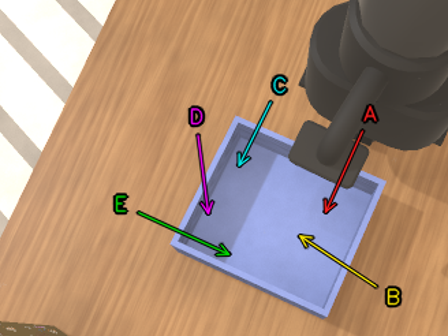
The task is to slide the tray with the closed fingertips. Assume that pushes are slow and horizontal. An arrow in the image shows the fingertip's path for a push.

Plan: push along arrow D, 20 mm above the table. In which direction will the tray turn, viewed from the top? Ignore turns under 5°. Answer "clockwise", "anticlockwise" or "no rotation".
anticlockwise
